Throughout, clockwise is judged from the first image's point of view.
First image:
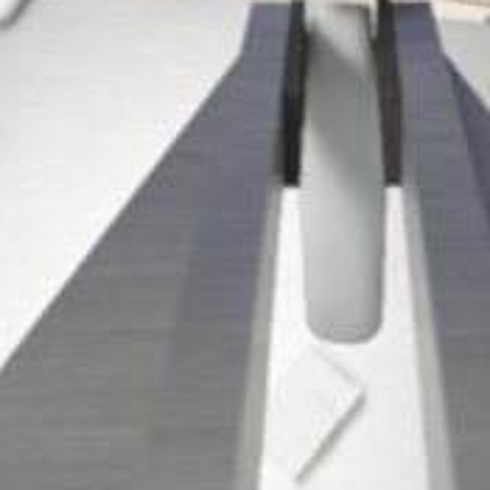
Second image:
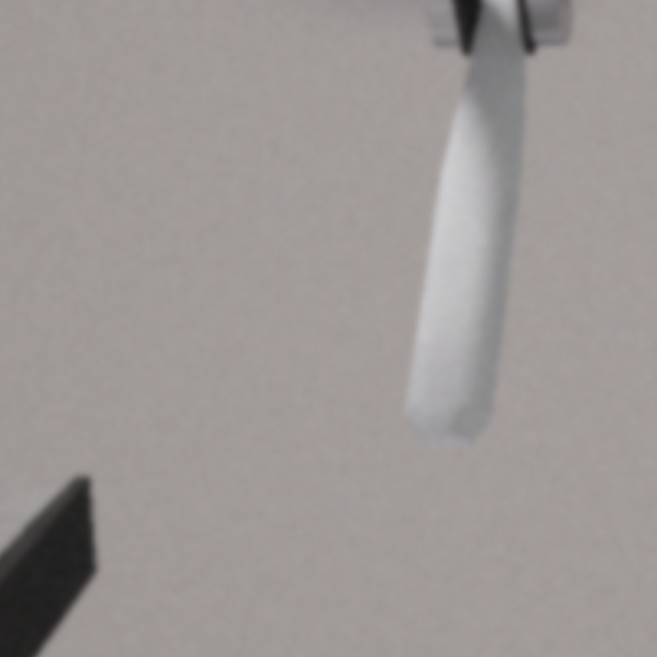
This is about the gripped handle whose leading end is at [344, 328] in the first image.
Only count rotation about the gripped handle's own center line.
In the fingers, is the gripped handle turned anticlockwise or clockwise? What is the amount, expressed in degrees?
Clockwise, 7°
